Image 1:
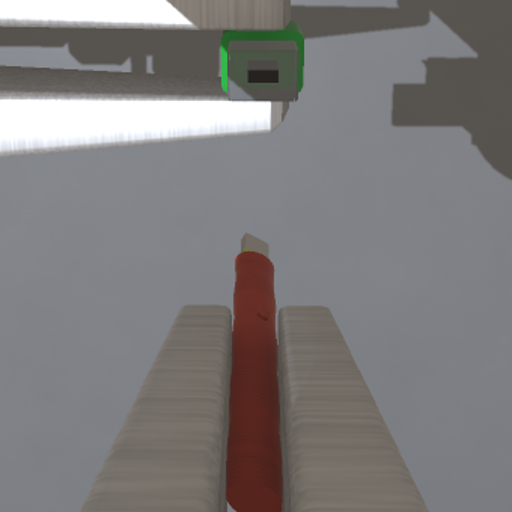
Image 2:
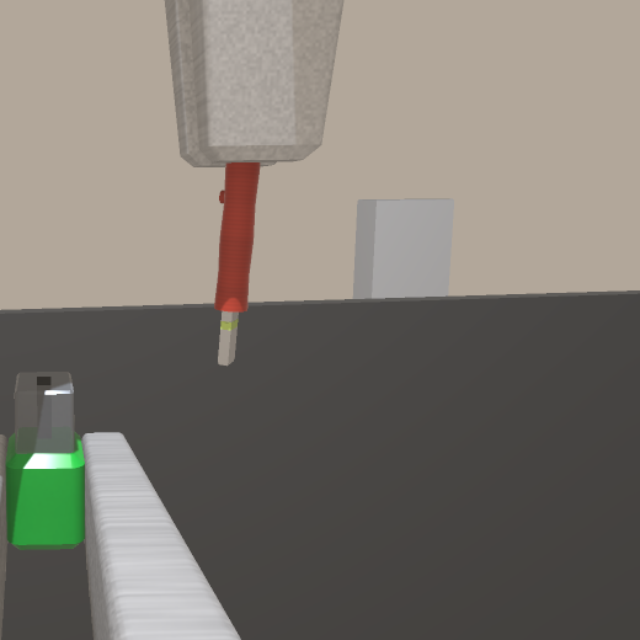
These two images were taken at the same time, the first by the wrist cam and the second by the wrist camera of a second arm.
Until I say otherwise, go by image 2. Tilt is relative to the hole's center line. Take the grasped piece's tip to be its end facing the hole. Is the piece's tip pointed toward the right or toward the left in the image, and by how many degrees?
Toward the left, 4°
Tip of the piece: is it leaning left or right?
Left.
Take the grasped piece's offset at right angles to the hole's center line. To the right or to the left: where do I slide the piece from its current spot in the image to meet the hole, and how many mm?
To the left, 27 mm
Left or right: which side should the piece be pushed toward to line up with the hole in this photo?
left
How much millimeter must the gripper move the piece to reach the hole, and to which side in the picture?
27 mm to the left
